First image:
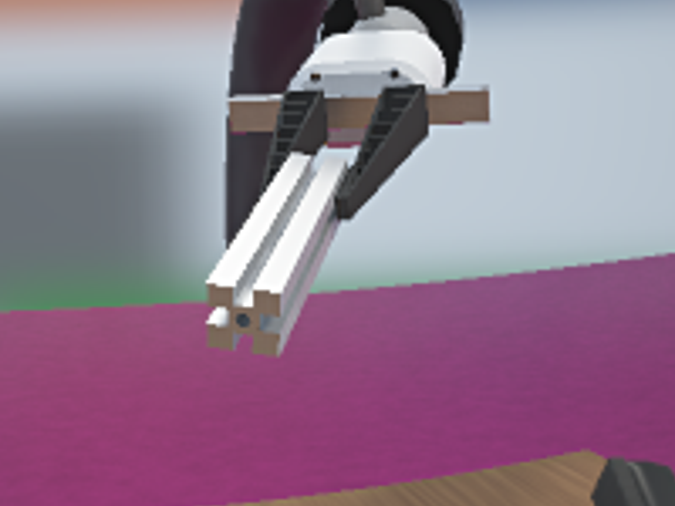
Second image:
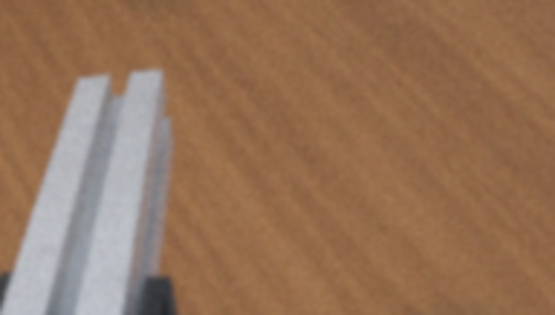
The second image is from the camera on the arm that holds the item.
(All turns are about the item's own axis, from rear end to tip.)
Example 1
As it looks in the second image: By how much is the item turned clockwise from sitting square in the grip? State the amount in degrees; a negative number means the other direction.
-7.1

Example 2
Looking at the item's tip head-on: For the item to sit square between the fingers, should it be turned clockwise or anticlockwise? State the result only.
anticlockwise
